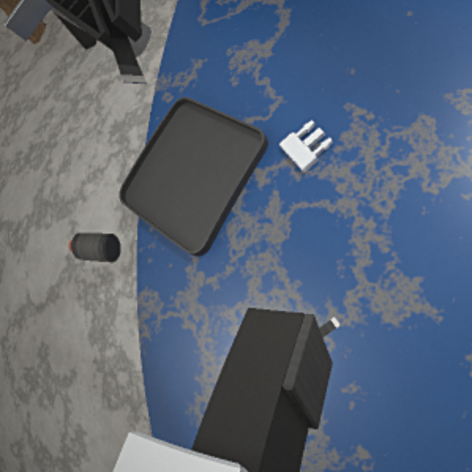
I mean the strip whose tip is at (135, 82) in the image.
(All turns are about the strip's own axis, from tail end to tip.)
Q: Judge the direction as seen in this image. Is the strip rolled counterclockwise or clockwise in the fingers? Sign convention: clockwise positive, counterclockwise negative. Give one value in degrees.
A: -29
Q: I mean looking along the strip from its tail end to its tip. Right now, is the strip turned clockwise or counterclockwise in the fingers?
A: Clockwise
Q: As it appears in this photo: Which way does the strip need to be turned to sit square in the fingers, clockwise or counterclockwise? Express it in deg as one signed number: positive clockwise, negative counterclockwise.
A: 29
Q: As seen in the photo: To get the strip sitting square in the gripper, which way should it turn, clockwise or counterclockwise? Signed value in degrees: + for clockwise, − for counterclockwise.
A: 29
